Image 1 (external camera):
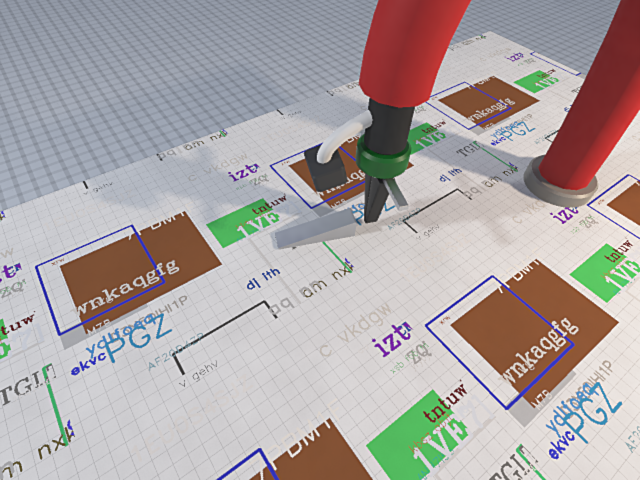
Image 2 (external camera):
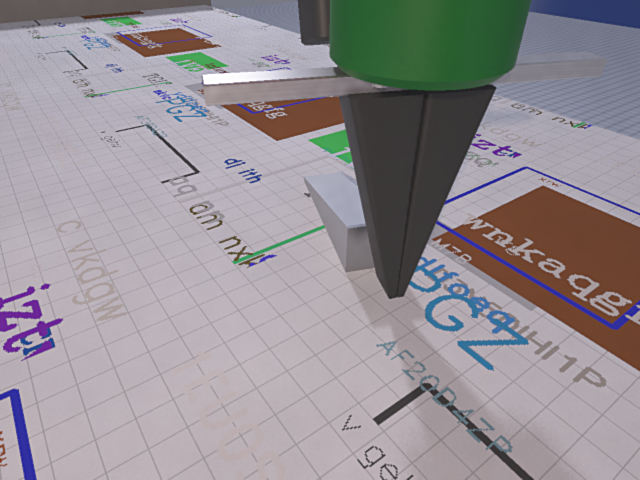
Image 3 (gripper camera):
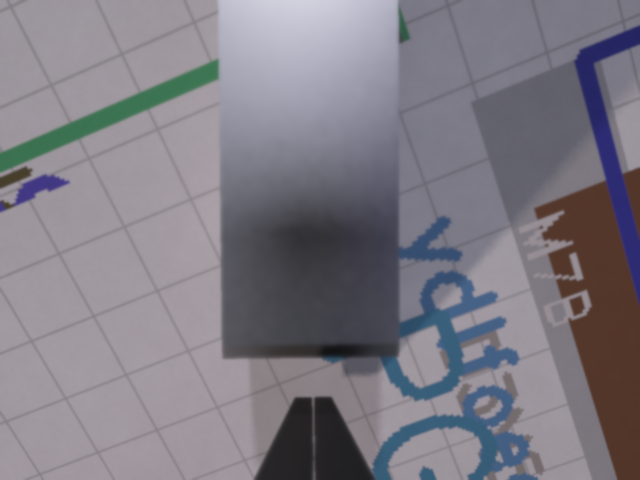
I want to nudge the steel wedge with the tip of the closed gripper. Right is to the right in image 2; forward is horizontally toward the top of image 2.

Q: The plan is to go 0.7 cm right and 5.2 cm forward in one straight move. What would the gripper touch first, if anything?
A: The steel wedge
